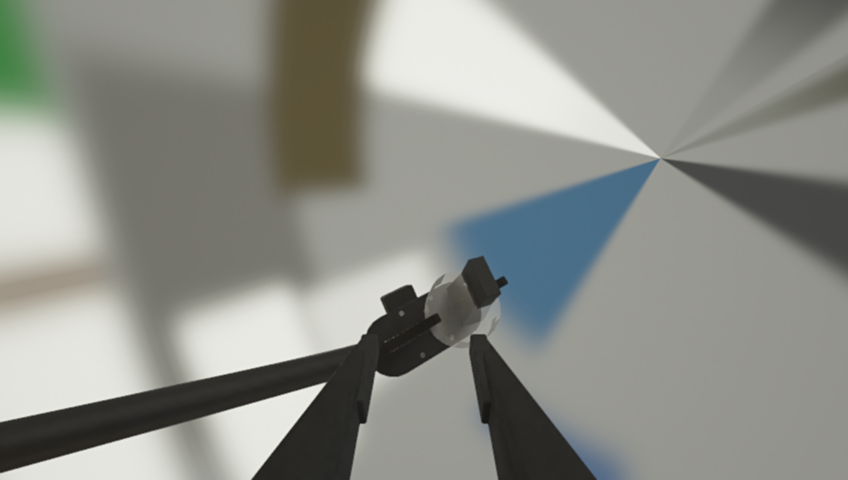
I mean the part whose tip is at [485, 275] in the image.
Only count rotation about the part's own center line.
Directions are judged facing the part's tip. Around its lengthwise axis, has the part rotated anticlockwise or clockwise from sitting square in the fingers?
Clockwise
